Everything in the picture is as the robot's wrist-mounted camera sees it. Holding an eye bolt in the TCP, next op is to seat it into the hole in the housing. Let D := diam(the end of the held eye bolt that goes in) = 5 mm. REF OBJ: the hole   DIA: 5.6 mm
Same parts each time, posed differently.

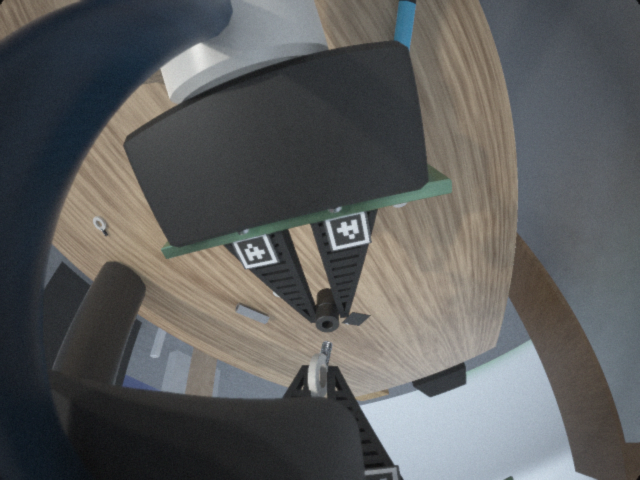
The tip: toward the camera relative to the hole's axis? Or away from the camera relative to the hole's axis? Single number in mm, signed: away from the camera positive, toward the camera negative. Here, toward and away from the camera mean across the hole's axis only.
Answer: 1.3
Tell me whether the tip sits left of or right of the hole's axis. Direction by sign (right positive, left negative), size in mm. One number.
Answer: 0.1
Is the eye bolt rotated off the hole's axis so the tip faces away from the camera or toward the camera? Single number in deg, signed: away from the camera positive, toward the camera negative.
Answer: 1
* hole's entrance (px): [327, 324]
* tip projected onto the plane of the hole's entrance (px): [327, 326]
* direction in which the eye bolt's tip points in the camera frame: [0.20, -0.41, 0.89]

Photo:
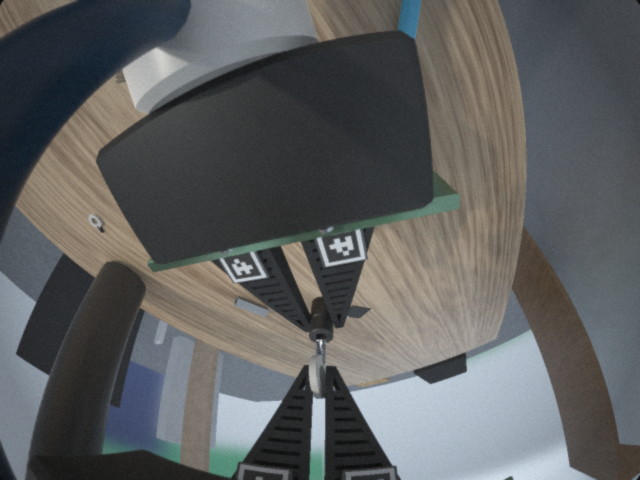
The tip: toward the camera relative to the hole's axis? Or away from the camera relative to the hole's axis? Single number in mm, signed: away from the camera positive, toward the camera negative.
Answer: -2.2
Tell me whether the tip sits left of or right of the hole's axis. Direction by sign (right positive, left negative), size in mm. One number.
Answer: -0.1
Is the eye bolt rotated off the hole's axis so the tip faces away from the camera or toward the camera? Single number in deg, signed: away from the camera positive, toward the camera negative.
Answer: -1
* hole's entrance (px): [321, 337]
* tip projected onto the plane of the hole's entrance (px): [321, 334]
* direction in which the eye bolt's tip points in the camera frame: [0.03, -0.51, 0.86]

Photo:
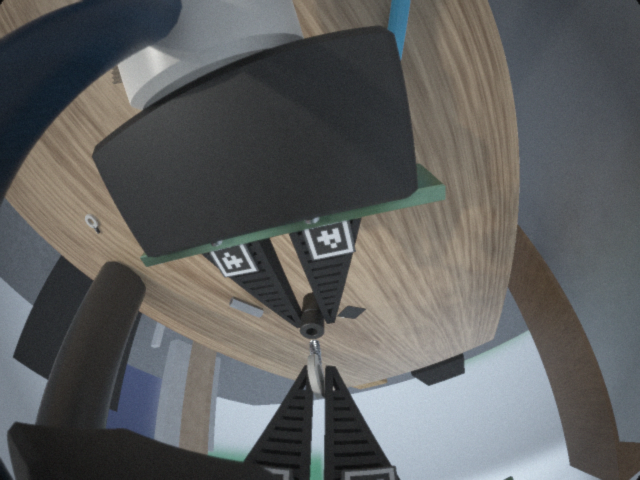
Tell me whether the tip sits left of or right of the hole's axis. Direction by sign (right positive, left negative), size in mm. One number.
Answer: 1.4
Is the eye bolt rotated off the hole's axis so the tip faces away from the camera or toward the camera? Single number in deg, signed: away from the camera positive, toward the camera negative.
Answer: 1
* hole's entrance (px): [312, 332]
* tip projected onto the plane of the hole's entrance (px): [314, 332]
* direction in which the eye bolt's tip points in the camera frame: [-0.08, -0.47, 0.88]

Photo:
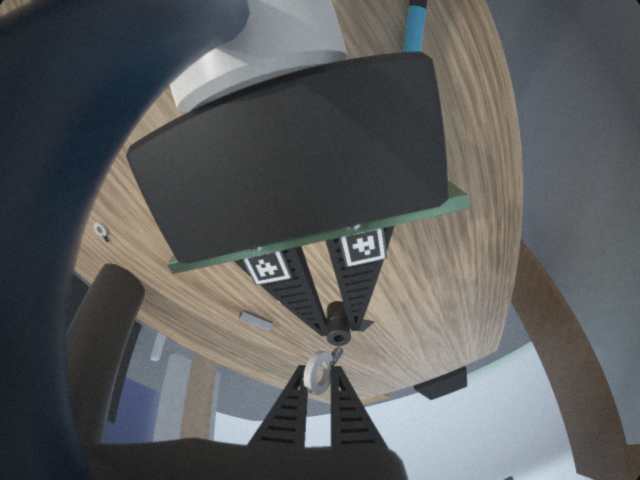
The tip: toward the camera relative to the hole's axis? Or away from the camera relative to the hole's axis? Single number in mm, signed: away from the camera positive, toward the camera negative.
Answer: 0.1
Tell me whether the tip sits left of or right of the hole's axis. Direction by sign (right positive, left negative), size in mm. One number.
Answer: 0.1
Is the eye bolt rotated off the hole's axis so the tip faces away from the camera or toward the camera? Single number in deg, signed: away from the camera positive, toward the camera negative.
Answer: 16
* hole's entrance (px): [338, 339]
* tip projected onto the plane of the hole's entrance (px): [339, 339]
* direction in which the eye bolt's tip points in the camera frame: [0.50, -0.16, 0.85]

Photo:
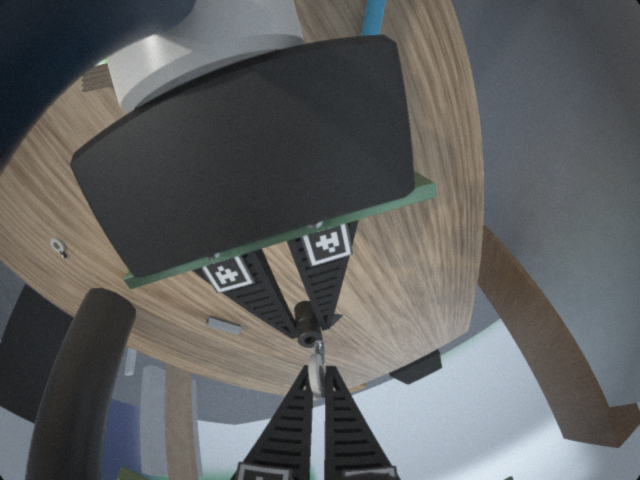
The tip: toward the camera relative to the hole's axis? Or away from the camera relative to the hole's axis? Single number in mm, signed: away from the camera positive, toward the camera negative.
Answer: 0.0
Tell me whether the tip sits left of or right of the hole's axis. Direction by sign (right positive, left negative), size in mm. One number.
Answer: 3.9
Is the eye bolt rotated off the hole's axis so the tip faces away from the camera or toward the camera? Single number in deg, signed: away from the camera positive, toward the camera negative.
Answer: 2
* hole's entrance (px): [310, 340]
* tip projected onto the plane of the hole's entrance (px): [318, 339]
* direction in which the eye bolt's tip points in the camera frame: [0.02, -0.43, 0.90]

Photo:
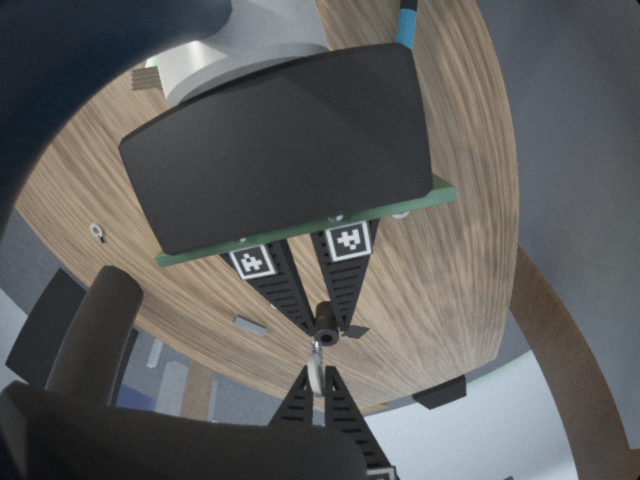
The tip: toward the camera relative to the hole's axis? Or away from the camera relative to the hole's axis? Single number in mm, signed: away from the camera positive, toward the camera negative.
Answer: 0.3
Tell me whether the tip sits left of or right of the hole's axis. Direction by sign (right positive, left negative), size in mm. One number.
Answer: -4.8
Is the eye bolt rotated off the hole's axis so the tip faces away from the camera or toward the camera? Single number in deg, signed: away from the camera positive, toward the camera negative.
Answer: 0
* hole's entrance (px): [326, 338]
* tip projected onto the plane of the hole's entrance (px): [316, 339]
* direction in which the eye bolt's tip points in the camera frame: [-0.03, -0.38, 0.92]

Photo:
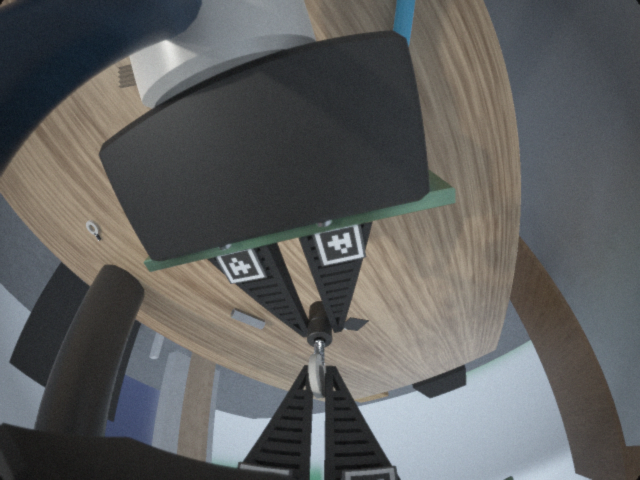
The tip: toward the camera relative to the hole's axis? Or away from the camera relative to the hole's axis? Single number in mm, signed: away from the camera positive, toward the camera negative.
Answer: 0.0
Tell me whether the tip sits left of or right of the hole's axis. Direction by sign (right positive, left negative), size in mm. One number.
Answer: 0.0
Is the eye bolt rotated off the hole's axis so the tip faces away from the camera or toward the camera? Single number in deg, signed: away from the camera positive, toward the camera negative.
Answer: 0
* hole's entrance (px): [319, 340]
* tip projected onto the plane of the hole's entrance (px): [319, 340]
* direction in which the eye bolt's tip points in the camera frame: [0.02, -0.43, 0.90]

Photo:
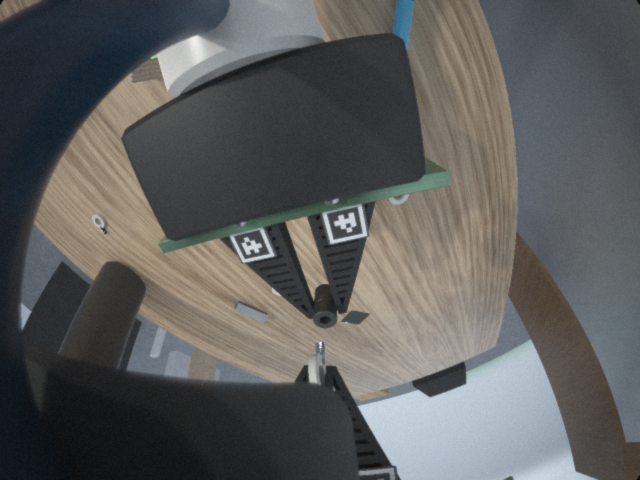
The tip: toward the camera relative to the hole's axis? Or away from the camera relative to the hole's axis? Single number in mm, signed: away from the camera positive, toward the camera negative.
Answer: 4.1
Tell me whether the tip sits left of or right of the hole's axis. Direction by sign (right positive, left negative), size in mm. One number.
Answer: -2.3
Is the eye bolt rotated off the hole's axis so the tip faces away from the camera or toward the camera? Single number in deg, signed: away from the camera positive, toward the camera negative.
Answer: 1
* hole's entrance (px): [325, 320]
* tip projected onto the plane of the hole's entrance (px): [320, 326]
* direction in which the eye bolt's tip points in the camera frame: [0.03, -0.41, 0.91]
